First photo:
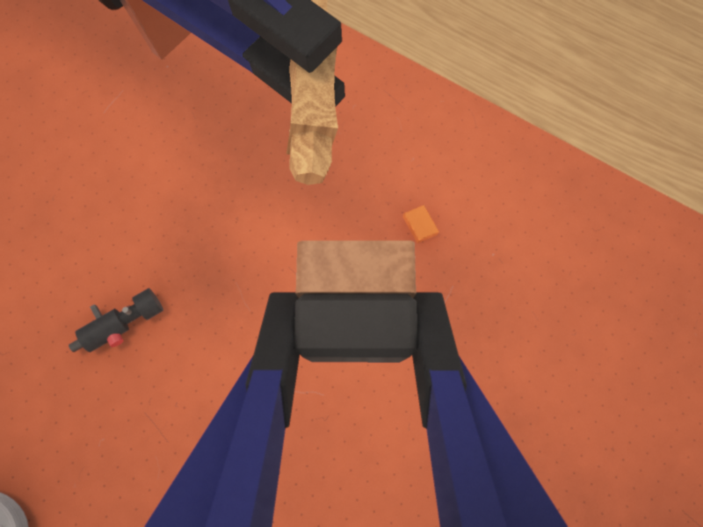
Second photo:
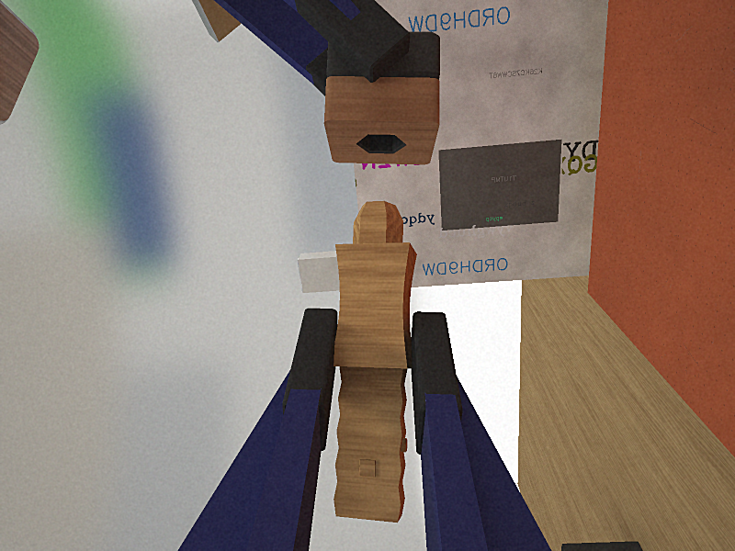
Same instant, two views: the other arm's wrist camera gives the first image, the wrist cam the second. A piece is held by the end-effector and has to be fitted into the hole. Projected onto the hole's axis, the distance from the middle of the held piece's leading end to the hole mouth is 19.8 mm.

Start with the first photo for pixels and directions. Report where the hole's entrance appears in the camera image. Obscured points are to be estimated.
(355, 256)
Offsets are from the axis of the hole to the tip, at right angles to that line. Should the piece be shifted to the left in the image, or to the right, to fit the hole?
It should be shifted to the right.
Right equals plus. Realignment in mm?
11.3 mm
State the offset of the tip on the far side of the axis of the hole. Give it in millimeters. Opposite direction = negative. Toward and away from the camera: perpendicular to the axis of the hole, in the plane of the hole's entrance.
+0.5
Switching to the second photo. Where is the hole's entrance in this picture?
(381, 144)
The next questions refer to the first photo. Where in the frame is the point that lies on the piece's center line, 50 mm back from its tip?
(314, 7)
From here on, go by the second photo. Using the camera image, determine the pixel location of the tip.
(378, 205)
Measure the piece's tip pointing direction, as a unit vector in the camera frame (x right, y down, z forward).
[0.03, -0.98, 0.17]
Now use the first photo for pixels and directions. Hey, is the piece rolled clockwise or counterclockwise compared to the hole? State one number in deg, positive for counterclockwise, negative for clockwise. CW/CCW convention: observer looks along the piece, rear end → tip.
+12
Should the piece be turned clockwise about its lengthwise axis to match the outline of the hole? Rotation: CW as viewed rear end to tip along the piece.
Yes
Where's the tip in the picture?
(309, 178)
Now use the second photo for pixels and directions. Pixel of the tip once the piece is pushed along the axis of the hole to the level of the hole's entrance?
(381, 123)
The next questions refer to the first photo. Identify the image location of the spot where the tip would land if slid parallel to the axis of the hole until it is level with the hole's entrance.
(308, 256)
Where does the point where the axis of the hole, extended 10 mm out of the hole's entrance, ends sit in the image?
(355, 216)
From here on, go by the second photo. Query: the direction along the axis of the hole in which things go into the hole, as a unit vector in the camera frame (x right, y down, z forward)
[0.03, -0.98, 0.17]
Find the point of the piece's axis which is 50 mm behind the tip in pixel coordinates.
(371, 437)
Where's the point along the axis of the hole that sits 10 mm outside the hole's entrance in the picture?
(380, 182)
